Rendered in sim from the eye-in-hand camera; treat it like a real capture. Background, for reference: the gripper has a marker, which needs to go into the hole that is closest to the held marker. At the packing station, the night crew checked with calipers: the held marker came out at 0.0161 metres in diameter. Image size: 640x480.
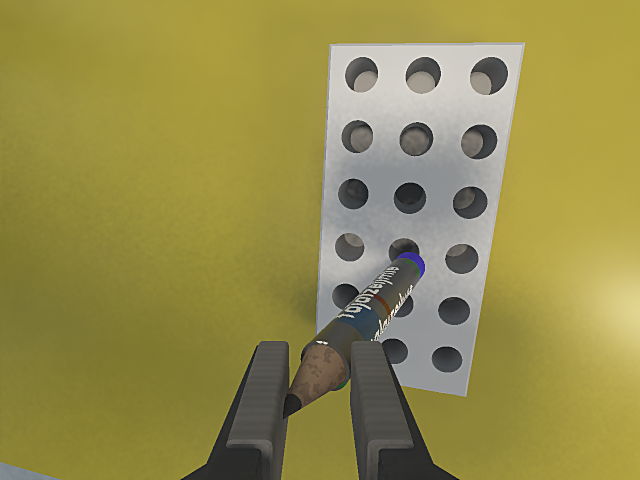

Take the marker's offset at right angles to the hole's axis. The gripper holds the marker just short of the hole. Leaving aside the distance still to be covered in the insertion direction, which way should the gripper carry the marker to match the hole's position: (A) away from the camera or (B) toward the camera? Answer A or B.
B
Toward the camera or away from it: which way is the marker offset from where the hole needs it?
Away
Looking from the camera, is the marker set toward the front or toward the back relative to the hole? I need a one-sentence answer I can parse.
It is set toward the back.
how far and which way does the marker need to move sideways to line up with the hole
3.3 mm left
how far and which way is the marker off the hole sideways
3.3 mm right
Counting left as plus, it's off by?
-3.3 mm
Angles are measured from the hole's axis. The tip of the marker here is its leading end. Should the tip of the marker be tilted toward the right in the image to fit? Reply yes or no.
no
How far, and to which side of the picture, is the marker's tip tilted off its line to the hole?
14.6° to the right
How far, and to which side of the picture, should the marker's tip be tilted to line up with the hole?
14.6° to the left
